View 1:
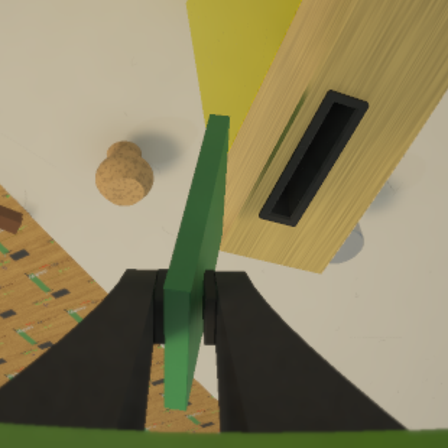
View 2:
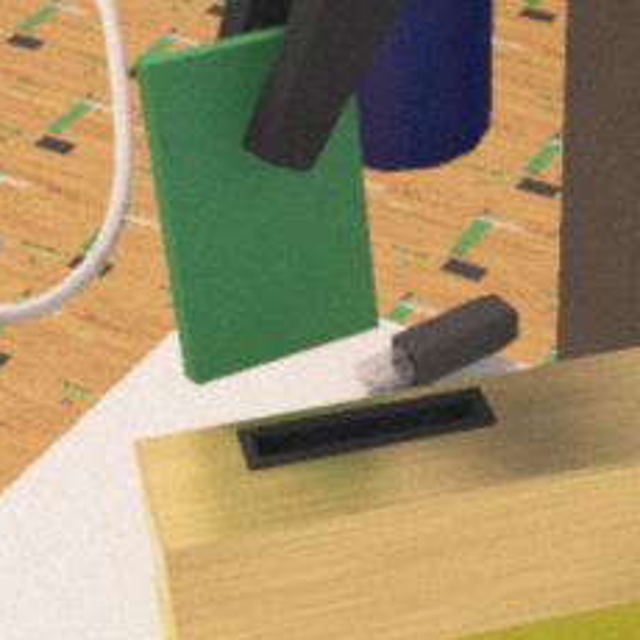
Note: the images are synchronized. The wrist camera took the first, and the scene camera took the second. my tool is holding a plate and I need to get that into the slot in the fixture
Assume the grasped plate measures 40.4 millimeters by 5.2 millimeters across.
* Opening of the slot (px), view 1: (311, 164)
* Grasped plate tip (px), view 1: (216, 177)
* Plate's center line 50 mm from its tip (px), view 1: (185, 316)
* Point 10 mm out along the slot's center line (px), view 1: (316, 189)
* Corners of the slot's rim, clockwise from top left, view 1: (334, 103), (356, 110), (290, 218), (270, 213)
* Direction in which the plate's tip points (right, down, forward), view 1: [0.19, -0.65, 0.74]
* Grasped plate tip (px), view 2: (284, 352)
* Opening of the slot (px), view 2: (366, 425)
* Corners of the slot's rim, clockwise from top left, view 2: (253, 435), (468, 395), (478, 414), (260, 455)
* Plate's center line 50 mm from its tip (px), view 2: (251, 101)
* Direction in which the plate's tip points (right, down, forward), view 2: [0.07, 0.88, 0.47]
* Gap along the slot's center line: 3.1 mm
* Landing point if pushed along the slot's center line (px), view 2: (285, 366)
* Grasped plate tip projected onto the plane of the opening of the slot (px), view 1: (216, 170)

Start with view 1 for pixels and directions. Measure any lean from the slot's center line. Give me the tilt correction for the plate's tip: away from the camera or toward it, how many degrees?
Toward the camera, 5°

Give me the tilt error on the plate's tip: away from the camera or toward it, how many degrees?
Away from the camera, 5°

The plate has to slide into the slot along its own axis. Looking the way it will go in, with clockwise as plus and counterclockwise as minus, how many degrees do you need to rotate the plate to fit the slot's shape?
+18°

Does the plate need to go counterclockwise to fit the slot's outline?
No

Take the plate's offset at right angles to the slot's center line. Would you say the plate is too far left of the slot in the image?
Yes

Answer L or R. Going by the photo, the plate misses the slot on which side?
L

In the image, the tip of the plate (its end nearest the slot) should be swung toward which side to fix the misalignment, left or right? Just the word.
left

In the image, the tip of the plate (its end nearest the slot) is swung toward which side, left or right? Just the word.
right

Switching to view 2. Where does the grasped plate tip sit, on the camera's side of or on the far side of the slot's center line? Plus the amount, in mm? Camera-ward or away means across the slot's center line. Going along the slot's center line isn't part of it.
Far side, 21.9 mm

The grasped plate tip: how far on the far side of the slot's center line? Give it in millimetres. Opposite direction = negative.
21.9

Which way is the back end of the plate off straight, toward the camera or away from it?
Away from the camera, by 10°.

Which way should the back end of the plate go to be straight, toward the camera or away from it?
Toward the camera, by 10°.
